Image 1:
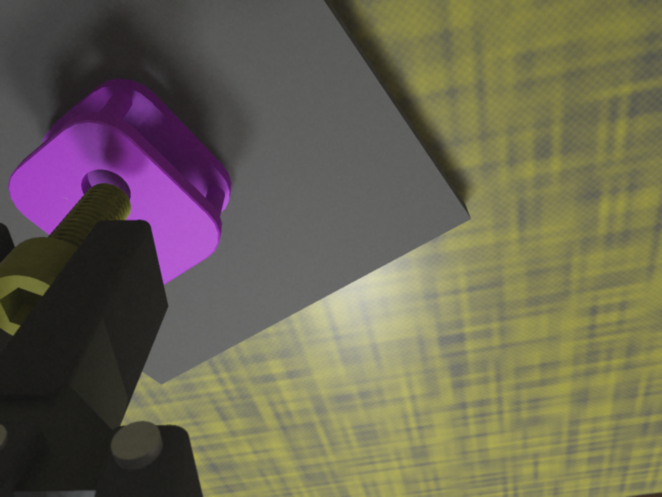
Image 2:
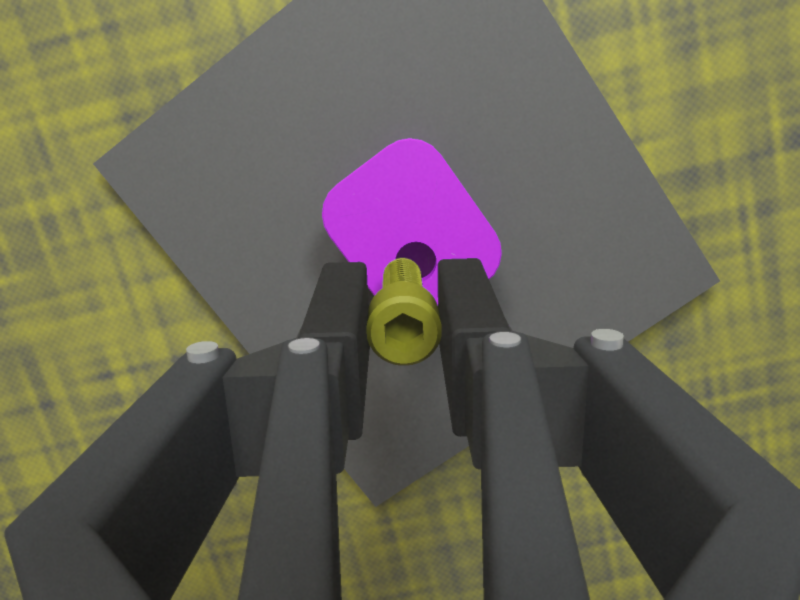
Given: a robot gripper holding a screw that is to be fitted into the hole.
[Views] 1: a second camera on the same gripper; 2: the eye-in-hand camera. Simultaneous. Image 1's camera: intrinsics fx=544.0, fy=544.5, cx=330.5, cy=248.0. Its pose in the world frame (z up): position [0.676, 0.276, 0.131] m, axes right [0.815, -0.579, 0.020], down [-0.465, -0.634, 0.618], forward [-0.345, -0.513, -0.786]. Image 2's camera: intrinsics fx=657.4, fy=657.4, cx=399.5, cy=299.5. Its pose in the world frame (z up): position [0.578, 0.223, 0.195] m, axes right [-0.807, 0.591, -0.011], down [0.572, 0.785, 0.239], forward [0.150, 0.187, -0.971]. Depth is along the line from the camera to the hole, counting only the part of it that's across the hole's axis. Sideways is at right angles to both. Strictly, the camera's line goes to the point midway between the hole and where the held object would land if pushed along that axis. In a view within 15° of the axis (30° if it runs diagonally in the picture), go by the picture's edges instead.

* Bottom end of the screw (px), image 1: (109, 202)
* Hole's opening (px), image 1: (106, 190)
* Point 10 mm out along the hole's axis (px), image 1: (92, 214)
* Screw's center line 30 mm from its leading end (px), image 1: (49, 282)
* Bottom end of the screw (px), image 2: (402, 275)
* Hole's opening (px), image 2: (415, 262)
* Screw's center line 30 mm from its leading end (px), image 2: (403, 319)
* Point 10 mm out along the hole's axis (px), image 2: (416, 269)
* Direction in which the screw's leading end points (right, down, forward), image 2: [-0.01, -0.34, 0.94]
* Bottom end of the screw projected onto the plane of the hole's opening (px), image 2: (402, 269)
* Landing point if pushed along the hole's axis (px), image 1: (119, 183)
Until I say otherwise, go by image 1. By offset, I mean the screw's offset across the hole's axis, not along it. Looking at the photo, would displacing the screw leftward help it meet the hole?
Yes
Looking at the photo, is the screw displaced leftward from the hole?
No
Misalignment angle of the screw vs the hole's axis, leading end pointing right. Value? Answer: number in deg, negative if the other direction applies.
4
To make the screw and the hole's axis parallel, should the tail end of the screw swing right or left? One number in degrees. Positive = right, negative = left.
4
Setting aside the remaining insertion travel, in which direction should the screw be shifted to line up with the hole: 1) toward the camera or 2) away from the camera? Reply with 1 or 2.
2
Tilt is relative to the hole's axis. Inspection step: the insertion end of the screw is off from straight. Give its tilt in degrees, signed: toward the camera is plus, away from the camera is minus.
-5°
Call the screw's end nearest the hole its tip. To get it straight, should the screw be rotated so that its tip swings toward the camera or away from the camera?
Toward the camera
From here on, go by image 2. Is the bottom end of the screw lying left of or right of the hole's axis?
Left
